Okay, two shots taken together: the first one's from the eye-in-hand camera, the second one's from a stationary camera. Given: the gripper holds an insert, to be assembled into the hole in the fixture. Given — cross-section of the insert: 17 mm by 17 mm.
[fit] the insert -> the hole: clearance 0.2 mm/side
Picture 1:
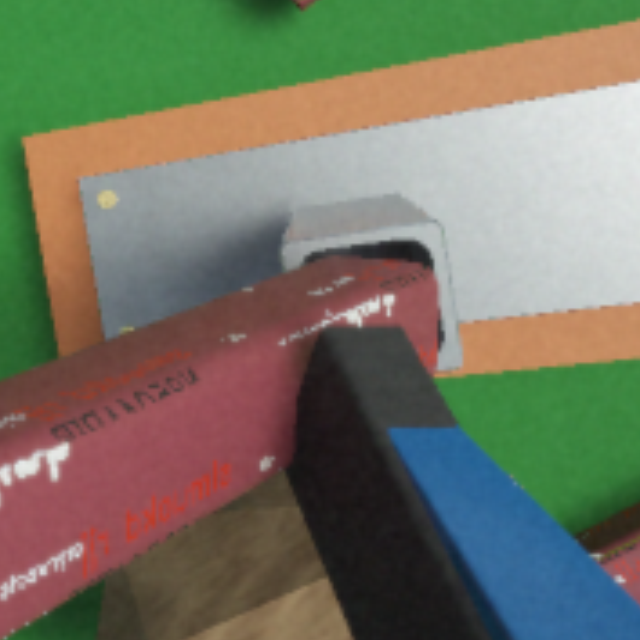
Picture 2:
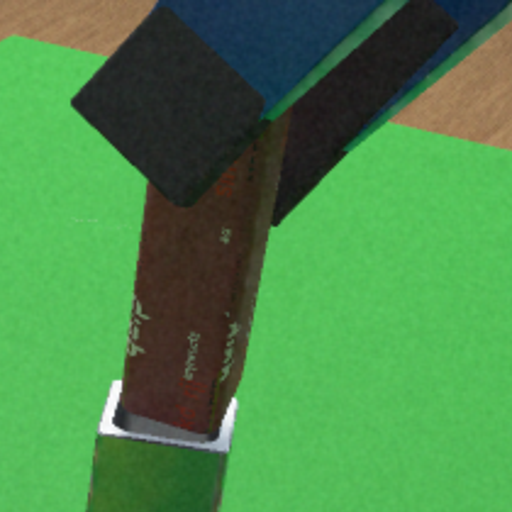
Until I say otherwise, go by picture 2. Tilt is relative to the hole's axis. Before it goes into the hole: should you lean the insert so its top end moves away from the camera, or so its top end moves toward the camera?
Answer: away
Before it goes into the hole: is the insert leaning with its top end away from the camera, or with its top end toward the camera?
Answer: toward
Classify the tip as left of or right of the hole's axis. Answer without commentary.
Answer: Right
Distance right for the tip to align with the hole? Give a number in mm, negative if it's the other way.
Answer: -1.3
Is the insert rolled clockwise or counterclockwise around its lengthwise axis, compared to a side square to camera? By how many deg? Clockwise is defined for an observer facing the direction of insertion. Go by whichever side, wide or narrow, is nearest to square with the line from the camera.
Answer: 12.0 degrees clockwise
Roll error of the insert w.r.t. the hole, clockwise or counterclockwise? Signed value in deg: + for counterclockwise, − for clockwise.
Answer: -9.8
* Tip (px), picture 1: (372, 320)
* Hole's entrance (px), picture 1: (369, 305)
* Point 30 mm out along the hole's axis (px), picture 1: (379, 338)
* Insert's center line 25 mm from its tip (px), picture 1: (285, 361)
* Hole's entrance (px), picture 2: (168, 414)
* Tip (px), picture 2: (181, 385)
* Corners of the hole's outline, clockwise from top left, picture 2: (122, 384), (226, 400), (217, 446), (109, 429)
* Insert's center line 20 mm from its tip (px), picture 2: (194, 305)
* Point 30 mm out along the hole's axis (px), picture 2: (194, 246)
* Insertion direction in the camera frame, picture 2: [-0.03, 0.86, 0.51]
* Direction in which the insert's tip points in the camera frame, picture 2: [0.07, 0.57, 0.82]
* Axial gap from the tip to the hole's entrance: 5.6 mm
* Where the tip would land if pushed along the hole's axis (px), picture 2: (176, 416)
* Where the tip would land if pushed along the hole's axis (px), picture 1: (370, 314)
